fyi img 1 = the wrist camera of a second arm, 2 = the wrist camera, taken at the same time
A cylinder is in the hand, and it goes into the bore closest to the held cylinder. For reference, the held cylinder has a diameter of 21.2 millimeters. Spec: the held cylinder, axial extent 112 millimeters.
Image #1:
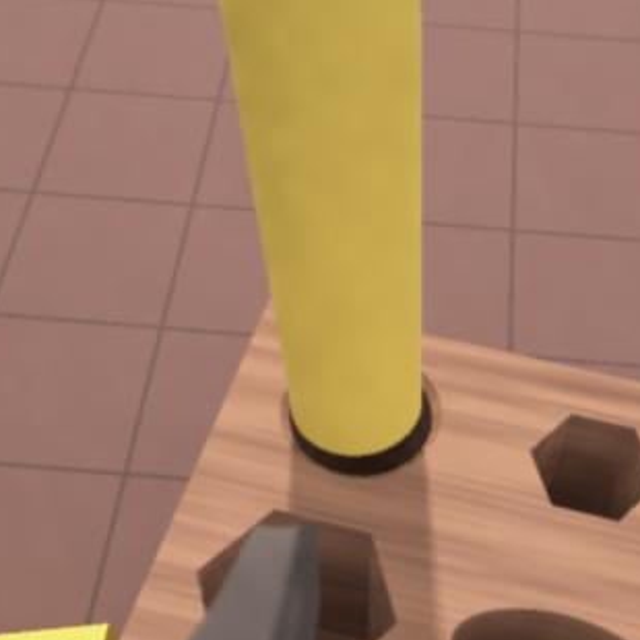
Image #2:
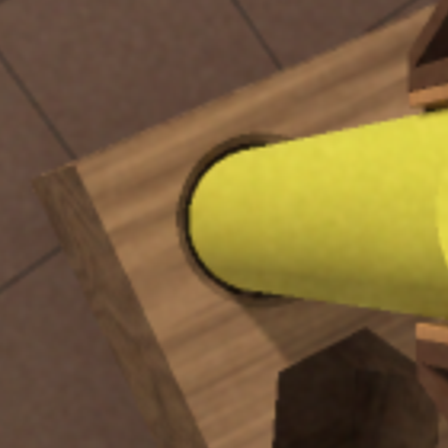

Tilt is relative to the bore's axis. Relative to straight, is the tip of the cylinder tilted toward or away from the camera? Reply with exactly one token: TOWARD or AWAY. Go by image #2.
AWAY

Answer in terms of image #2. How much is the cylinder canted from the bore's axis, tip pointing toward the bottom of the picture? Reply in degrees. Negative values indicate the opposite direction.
-1

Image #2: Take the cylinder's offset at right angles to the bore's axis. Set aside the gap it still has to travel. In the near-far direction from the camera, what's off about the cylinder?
It's too near the camera.
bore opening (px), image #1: (361, 411)
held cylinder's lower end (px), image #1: (356, 401)
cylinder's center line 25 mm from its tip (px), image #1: (346, 293)
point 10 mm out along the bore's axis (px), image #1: (361, 372)
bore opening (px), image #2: (263, 220)
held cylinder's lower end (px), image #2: (260, 220)
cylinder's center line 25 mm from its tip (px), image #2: (302, 218)
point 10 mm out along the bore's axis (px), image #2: (283, 218)
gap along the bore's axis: 1.7 mm
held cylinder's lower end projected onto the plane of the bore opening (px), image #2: (257, 220)
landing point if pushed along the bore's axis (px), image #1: (356, 407)
